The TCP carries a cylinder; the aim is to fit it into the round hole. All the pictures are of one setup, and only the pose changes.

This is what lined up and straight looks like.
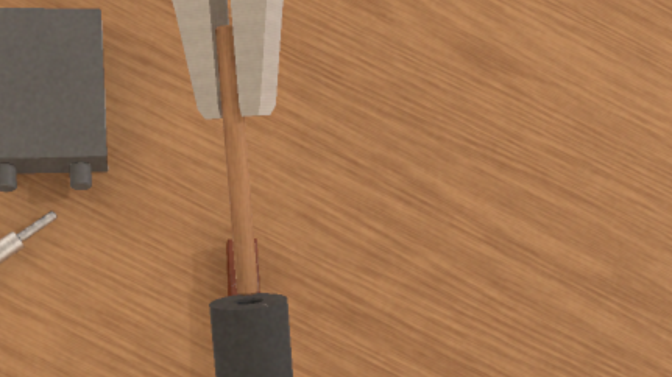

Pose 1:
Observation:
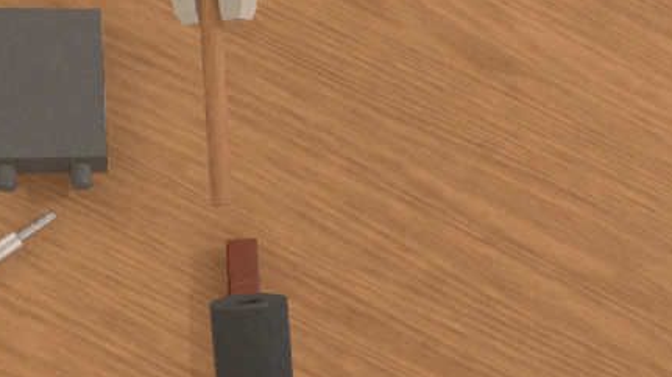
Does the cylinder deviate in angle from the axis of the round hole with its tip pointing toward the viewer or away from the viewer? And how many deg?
Away, 2.3°
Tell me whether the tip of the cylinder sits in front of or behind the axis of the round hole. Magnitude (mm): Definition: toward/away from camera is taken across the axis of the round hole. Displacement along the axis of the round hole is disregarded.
Behind, 1 mm
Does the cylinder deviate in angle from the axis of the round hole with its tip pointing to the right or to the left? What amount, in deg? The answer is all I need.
Left, 1.7°

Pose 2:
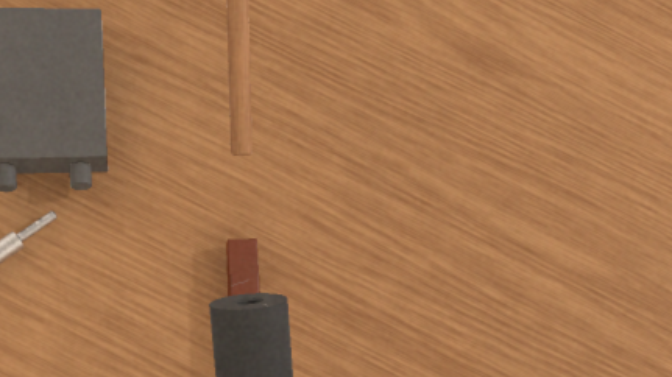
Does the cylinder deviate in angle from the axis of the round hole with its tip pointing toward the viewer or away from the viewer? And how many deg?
Away, 1.0°
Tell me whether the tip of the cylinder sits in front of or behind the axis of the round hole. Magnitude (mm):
Behind, 3 mm
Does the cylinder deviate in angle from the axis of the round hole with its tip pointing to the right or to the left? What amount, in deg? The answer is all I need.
Left, 3.1°

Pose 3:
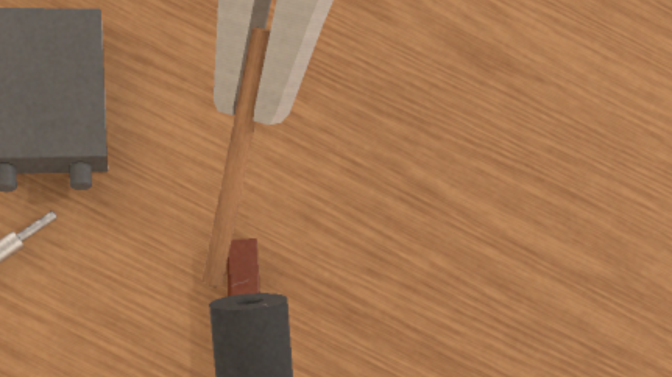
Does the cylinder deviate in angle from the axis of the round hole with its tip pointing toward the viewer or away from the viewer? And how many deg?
Away, 9.3°
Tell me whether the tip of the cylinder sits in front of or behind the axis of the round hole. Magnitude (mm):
Behind, 6 mm
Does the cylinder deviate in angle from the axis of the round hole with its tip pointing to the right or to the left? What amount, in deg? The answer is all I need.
Left, 15.8°

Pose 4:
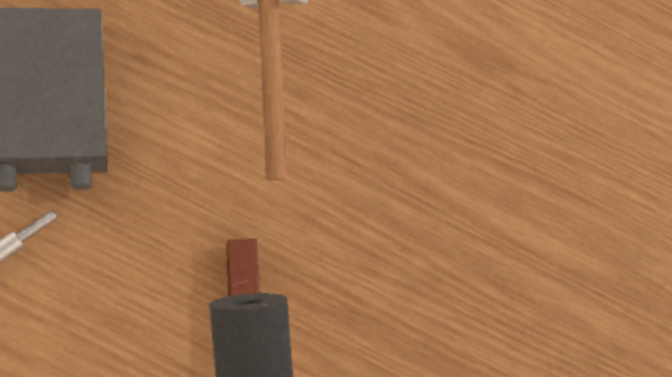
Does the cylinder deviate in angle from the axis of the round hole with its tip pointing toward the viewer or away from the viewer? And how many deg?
Away, 1.9°
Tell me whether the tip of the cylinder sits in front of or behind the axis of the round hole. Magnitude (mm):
Behind, 9 mm
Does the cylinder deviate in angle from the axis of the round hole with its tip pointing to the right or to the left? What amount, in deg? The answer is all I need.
Left, 1.9°

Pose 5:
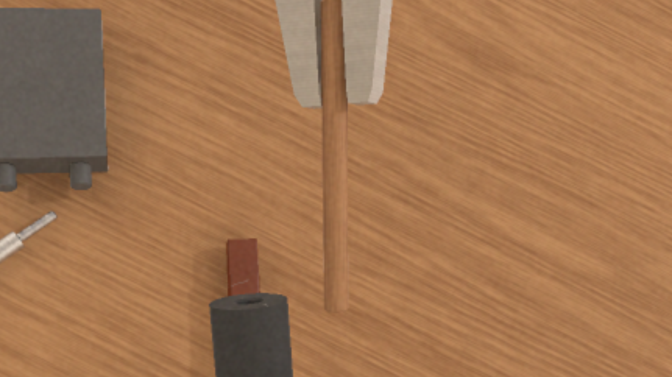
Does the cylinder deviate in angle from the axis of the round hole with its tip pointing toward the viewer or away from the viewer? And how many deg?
Toward, 1.9°
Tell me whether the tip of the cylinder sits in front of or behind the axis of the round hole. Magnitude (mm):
In front, 23 mm
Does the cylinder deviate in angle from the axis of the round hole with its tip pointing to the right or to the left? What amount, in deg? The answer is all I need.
Left, 3.1°

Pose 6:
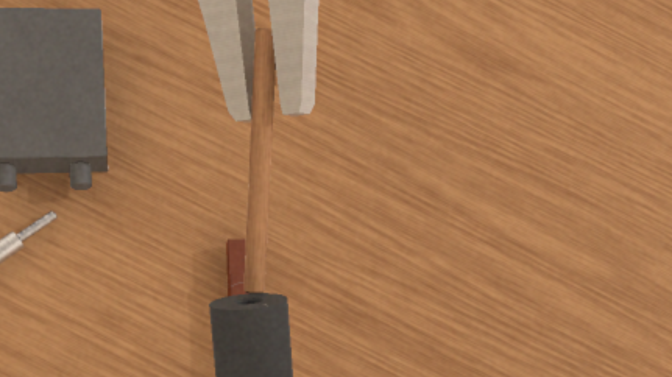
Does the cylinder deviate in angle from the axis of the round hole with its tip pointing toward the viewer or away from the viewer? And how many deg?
Away, 2.9°
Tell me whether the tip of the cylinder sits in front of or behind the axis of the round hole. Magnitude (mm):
Behind, 3 mm
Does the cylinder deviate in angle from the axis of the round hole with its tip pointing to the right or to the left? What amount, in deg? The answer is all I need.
Left, 7.0°

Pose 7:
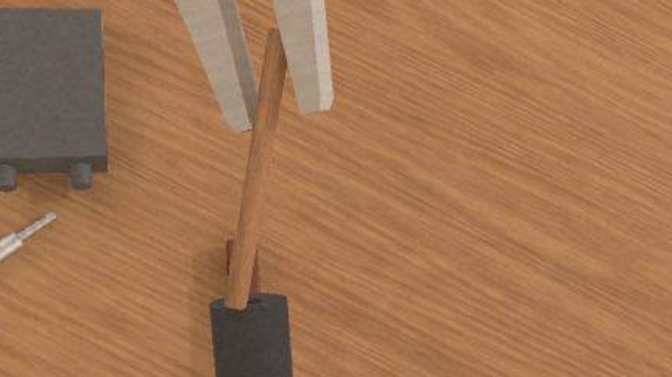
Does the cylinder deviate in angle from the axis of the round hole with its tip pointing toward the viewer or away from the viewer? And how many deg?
Away, 4.2°
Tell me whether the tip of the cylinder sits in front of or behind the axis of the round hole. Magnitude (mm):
In front, 7 mm
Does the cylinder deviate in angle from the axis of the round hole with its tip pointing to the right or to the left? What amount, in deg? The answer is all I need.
Left, 13.6°
